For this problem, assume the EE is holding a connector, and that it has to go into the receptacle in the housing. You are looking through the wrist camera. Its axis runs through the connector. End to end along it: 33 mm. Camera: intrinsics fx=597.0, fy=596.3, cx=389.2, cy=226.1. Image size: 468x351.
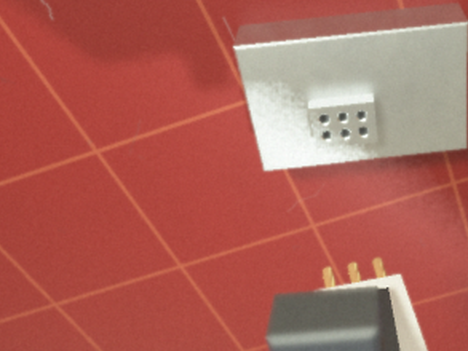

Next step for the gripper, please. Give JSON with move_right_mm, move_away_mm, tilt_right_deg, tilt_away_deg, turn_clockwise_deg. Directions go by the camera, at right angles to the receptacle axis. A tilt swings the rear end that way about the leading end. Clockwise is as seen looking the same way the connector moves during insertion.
{"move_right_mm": -0.2, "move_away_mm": -3.9, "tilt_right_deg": -6, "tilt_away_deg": 5, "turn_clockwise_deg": 0}
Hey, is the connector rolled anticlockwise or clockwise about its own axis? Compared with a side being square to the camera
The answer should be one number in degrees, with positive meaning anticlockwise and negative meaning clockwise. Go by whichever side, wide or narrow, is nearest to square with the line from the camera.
-4
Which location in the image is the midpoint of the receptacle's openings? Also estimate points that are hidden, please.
(344, 125)
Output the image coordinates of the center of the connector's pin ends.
(354, 276)
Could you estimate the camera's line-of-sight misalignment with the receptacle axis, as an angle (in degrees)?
28
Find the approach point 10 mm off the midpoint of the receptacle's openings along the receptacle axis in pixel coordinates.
(345, 144)
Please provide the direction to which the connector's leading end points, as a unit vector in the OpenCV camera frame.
[-0.20, -0.54, 0.82]
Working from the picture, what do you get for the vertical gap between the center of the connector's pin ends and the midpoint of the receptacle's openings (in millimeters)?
56.3
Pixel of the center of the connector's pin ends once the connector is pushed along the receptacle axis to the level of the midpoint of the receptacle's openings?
(345, 138)
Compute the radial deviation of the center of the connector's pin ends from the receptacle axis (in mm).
4.0
